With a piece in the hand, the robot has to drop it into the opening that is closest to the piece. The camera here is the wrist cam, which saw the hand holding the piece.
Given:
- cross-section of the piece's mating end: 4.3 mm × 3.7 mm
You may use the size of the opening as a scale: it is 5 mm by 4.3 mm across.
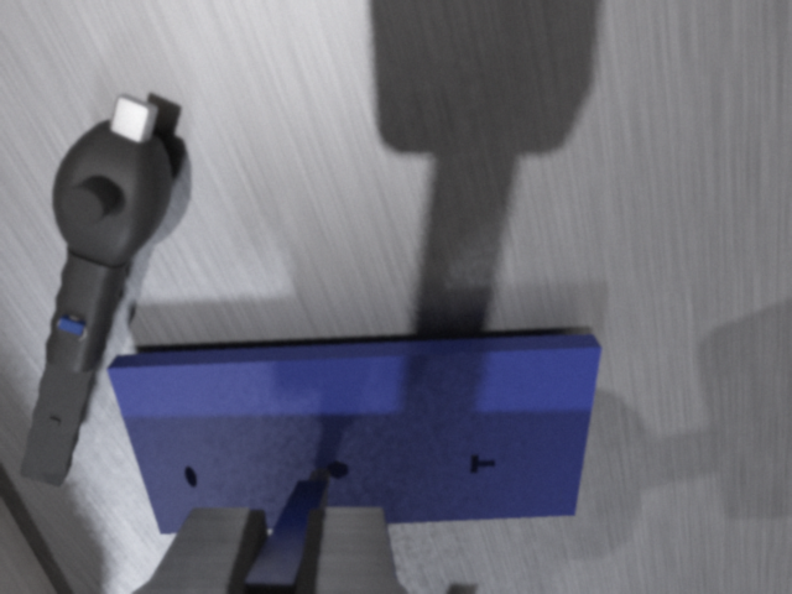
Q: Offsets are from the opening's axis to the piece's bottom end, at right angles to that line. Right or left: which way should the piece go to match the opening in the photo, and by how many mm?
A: Right, 3.1 mm
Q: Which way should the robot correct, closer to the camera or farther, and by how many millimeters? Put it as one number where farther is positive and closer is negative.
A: -0.8 mm
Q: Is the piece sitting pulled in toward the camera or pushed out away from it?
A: Pushed out away from the camera, 0.8 mm.
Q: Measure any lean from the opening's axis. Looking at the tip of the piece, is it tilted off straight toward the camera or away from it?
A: Away
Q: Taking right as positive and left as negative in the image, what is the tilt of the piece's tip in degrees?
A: 6.5°
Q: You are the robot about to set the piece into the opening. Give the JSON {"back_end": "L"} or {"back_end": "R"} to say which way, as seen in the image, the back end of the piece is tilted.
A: {"back_end": "L"}
